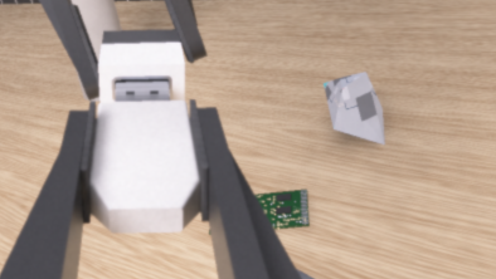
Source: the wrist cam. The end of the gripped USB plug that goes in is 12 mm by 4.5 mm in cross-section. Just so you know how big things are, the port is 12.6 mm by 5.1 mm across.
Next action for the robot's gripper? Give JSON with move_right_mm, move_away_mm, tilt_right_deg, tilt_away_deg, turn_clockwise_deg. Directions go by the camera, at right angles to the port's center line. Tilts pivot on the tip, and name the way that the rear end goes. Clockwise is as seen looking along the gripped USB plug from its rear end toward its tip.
{"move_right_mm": 0.0, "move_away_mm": 0.0, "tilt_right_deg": 0, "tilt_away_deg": 0, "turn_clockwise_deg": 0}

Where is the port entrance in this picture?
[142, 89]

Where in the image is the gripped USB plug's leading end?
[142, 90]

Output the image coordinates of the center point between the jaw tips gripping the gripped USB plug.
[143, 123]

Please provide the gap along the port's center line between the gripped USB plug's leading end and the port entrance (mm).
1 mm
